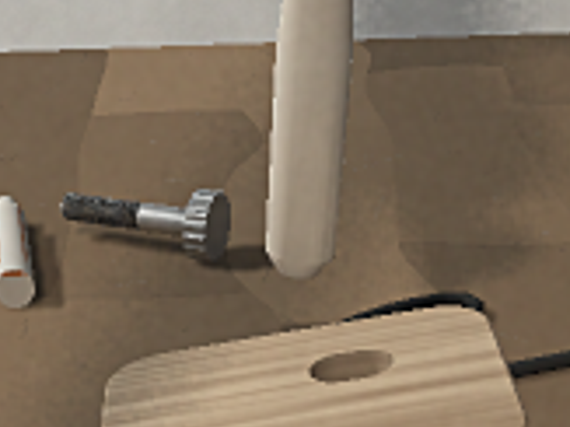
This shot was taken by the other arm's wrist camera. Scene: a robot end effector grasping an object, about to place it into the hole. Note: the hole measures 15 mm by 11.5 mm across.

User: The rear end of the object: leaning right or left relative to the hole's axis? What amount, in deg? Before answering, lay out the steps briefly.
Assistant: Leading end at (299, 271)
30 mm back along its center line: (310, 108)
If it were straight, that would be at (278, 106)
The difference has a component of 31.7 px right
At about 5.69 px/mm, that's 31.7 / 5.69 = 5.6 mm
Its rear end leans asin(5.6 / 30) = 11° that way, so its leading end points left
So: Right, 11°

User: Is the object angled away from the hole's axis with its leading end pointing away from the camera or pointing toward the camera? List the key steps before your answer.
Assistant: If it were straight, the object would be seen about 68° from end-on
It's seen about 64° from end-on
Its rear end leans 68 - 64 = 4° toward the camera, so its leading end points away from the camera
So: Away

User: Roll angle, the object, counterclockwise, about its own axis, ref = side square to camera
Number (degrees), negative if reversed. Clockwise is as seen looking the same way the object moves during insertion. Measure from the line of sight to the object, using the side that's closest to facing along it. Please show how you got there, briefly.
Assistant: Across its leading end, its midline runs from (279, 268) to (319, 274)
Square to the camera, that would run from (278, 270) to (319, 272)
So it's rolled about 12° clockwise
So: -12

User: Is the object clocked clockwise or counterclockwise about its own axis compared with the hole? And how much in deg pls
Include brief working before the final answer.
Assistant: Across its leading end, its midline runs from (279, 268) to (319, 274)
Matched to the hole, that would run from (278, 270) to (319, 271)
So it's rolled about 18° clockwise
So: Clockwise, 18°

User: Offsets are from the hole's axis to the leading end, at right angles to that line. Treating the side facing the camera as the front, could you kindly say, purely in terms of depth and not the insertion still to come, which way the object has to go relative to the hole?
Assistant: Toward the front

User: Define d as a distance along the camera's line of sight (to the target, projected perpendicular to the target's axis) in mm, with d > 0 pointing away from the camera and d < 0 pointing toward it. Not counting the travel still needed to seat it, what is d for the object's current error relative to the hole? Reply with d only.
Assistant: 31.7
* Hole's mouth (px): (351, 365)
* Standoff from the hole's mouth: 5.7 mm
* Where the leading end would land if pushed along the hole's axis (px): (302, 299)
